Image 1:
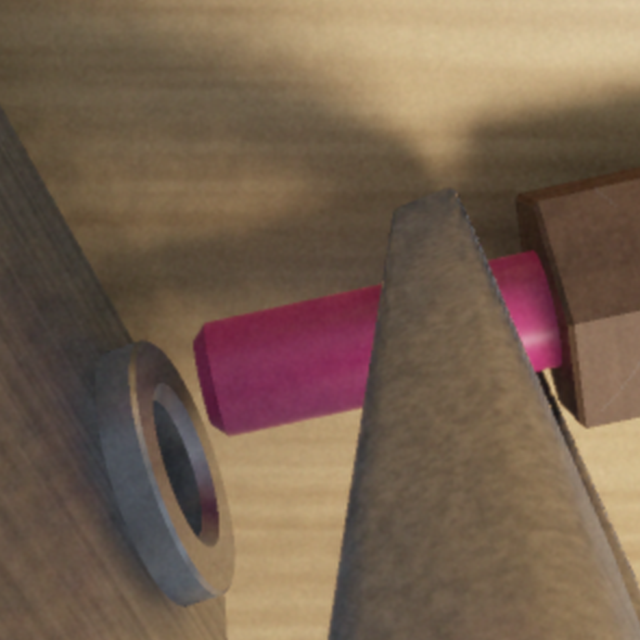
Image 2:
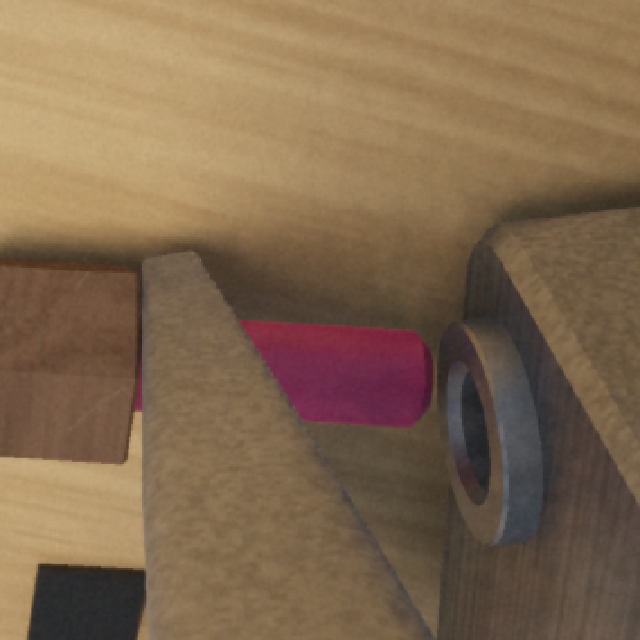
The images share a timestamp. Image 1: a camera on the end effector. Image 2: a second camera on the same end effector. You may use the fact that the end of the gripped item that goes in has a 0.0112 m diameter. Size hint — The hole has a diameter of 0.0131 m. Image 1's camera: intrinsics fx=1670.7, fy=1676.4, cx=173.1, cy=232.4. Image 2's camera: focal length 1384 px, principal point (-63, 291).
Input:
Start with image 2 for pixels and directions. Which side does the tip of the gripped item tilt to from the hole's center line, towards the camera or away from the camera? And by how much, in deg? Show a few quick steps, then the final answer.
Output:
If it were straight, the gripped item would be seen about 77° from end-on
It's seen about 72° from end-on
Its rear end leans 77 - 72 = 5° towards the camera, so its tip points away from the camera
Answer: 5° away

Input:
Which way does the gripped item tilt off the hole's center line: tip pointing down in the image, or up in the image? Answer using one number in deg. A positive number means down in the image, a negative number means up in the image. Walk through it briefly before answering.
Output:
Tip at (422, 379)
30 mm back along its center line: (157, 364)
If it were straight, that would be at (156, 408)
The difference has a component of 43.0 px up in the image
At about 8.72 px/mm, that's 43.0 / 8.72 = 4.9 mm
Its rear end leans asin(4.9 / 30) = 9° that way, so its tip points down in the image
Answer: +9

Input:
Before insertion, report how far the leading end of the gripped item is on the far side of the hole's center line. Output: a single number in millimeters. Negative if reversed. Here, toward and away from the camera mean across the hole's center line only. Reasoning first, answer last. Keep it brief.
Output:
Image 2: tip at (422, 379), hole at (467, 432)
Image 1: tip at (202, 382), hole at (187, 464)
Let g be the gap along the axis, d the offset away from image 2's camera, and s the offset downward in image 2
s ≈ -6.3 mm
In image 2 it looks 3.9 mm out along the axis: 0.97 g + 0.25 d + 0.01 s = 3.9
In image 1 it looks -6.9 mm across the axis (down is positive): -0.99 d - 0.13 s = -6.9
Solving: g = 2.1 mm, d = 7.8 mm
Answer: +7.8
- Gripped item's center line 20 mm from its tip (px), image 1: (407, 338)
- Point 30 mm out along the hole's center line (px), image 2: (186, 461)
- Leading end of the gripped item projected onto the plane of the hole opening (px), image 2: (440, 377)
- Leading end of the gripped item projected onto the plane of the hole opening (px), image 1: (182, 389)

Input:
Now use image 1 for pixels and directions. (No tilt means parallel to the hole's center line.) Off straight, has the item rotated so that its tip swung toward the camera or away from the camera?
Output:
Toward the camera

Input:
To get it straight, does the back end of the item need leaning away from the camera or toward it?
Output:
Toward the camera
